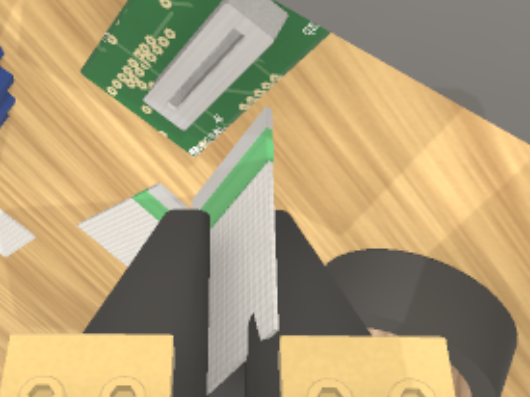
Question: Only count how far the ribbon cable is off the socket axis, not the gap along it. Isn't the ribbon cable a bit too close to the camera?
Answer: No
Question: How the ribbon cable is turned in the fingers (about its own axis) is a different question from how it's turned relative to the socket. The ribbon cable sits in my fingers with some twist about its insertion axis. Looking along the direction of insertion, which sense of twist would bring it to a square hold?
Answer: Counterclockwise
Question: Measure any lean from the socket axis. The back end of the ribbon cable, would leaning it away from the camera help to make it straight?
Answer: Yes
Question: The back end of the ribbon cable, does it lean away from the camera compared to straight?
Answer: No
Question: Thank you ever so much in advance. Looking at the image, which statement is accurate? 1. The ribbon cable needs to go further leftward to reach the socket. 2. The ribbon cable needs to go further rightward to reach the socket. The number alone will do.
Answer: 1
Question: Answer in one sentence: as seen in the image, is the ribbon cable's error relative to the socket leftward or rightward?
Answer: Its error is rightward.
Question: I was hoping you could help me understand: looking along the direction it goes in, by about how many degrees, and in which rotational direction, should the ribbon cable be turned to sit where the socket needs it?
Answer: 2° clockwise
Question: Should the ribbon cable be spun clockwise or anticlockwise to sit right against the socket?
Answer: clockwise
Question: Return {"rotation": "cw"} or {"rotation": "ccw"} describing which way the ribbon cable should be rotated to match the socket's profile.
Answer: {"rotation": "cw"}
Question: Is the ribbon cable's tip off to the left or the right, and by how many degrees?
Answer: The left, 20°
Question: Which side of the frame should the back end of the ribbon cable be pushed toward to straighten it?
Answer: Left
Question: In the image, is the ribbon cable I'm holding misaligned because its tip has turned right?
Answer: No
